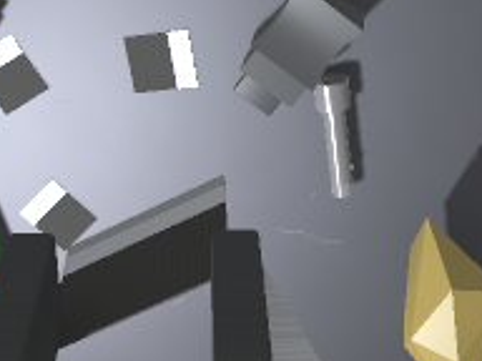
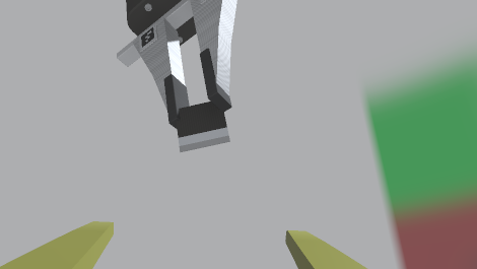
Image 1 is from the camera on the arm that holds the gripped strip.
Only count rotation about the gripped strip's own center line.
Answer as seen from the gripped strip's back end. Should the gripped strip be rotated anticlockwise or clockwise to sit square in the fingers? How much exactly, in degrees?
26.1° clockwise
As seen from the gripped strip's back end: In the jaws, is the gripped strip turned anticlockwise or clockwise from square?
Anticlockwise
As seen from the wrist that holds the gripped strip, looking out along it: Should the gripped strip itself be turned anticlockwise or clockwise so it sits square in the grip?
Clockwise
